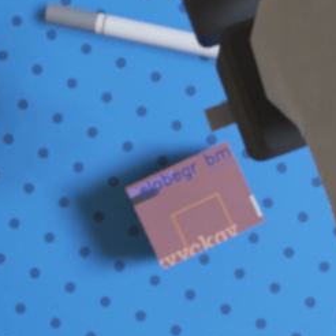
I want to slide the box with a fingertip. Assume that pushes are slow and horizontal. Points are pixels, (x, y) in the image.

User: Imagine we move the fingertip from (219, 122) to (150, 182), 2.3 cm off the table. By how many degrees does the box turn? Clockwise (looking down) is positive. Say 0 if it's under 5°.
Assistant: -9
